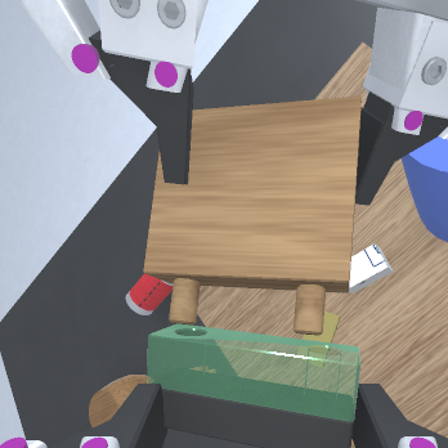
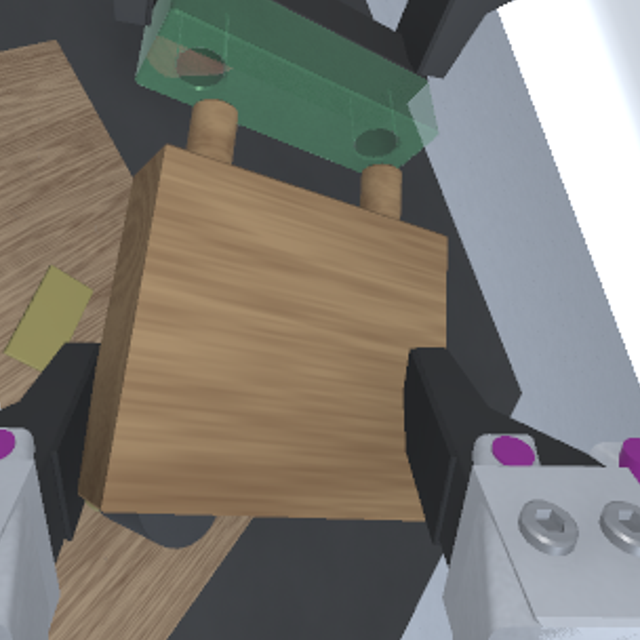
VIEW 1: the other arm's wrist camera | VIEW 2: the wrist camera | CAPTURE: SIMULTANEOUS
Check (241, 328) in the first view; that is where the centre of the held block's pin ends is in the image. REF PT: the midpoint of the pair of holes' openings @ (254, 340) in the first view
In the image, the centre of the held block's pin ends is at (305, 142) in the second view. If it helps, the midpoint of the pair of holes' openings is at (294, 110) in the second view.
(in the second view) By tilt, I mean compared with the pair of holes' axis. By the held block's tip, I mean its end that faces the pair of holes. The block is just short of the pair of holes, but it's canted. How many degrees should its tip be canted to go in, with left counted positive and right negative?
+6°

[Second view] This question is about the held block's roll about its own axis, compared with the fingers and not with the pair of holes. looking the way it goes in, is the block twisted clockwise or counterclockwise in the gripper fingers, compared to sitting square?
clockwise

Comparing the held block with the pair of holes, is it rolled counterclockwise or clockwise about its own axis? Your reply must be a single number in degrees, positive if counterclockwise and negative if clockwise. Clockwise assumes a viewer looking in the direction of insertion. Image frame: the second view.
-1

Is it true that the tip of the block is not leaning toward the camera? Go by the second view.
No

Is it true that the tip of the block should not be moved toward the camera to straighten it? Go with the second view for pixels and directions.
Yes

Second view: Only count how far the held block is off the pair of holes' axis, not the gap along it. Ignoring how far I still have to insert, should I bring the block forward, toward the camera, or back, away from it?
I should bring it forward.

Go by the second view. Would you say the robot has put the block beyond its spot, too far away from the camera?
Yes

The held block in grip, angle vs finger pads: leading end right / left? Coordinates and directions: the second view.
right

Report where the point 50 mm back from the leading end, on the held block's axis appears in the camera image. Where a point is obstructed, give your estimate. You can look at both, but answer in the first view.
(259, 152)

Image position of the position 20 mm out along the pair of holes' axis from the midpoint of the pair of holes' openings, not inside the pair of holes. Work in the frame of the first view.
(260, 261)

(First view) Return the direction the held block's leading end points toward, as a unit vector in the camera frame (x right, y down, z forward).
[-0.09, 0.99, -0.11]

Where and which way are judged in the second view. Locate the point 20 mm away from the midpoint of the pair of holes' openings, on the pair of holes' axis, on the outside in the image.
(296, 206)

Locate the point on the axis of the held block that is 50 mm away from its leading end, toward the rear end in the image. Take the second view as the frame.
(277, 439)

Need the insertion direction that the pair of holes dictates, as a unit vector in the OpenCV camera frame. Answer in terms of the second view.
[0.01, -0.84, 0.55]

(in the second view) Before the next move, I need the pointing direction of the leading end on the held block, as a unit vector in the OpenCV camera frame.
[0.10, -0.94, 0.32]

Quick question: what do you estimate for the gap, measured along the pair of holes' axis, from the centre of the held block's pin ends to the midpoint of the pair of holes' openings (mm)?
1.7 mm

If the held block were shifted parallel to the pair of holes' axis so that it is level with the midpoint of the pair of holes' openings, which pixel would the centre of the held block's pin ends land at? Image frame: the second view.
(305, 135)

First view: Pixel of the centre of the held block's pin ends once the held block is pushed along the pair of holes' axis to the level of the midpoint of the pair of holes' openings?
(241, 334)
